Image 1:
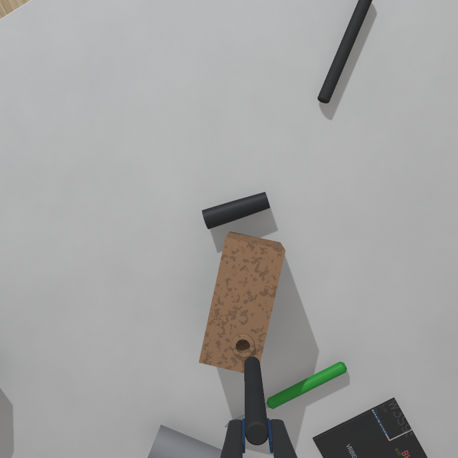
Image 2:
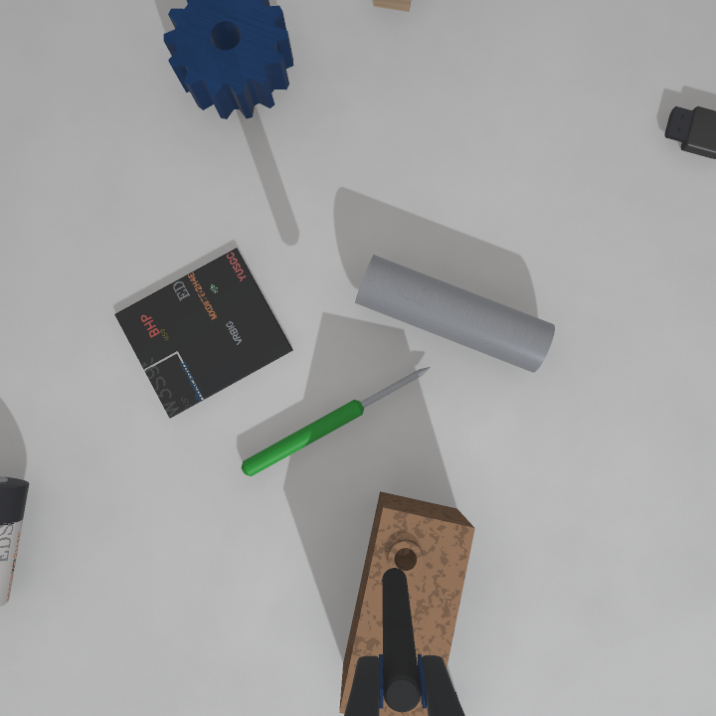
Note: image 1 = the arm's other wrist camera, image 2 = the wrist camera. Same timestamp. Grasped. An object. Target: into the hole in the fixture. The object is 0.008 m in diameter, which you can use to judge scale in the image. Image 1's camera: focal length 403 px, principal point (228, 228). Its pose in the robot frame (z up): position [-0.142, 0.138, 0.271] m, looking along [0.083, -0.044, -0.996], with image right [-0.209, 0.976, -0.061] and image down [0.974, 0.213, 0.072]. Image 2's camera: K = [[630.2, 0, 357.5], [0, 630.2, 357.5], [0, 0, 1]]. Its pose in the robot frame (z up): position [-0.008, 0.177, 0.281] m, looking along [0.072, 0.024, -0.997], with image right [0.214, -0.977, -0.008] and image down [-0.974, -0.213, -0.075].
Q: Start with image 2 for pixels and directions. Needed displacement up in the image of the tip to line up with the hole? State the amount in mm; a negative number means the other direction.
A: 0
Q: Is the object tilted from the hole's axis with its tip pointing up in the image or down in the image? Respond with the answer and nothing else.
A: up
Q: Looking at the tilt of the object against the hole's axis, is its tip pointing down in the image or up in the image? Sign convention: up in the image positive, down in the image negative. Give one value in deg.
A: 4
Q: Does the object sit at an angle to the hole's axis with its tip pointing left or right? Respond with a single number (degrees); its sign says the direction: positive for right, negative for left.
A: 2
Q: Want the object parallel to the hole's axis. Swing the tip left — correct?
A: yes
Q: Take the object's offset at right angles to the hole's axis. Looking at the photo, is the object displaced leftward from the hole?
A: Yes
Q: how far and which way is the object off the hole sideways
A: 5 mm left
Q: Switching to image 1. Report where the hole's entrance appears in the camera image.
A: (242, 346)
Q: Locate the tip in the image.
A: (252, 363)
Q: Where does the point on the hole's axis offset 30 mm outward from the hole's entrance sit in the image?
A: (241, 368)
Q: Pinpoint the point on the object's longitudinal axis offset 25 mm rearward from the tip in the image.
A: (253, 382)
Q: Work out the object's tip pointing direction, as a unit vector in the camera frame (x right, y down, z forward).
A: [0.03, 0.00, 1.00]
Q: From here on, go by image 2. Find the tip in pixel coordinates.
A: (394, 579)
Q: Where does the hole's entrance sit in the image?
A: (405, 559)
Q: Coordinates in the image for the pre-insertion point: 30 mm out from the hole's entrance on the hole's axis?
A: (412, 582)
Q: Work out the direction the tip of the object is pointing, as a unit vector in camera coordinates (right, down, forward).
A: [0.03, 0.00, 1.00]
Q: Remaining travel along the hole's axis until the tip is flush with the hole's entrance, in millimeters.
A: 25 mm
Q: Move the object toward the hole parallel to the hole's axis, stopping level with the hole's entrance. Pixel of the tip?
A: (390, 560)
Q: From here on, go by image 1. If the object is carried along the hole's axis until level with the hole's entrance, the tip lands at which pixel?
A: (252, 345)
